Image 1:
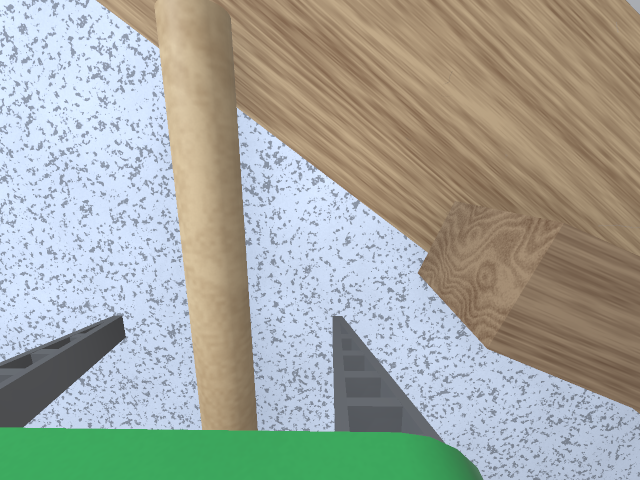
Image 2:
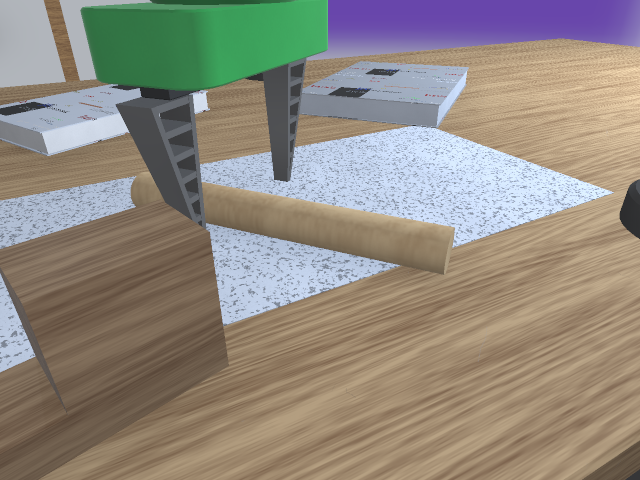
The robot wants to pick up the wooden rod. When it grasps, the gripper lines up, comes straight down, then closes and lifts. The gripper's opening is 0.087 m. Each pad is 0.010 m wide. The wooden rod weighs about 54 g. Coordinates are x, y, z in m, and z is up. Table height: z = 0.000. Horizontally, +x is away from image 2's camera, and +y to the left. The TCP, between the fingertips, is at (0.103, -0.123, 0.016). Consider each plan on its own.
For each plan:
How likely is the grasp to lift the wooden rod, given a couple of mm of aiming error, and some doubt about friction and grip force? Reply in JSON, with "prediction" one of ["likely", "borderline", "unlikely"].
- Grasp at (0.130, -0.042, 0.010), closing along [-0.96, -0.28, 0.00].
{"prediction": "unlikely"}
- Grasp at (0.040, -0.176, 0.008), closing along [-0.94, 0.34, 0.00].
{"prediction": "unlikely"}
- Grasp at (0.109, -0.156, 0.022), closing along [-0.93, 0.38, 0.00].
{"prediction": "unlikely"}
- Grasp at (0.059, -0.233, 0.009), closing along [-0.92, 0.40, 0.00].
{"prediction": "borderline"}
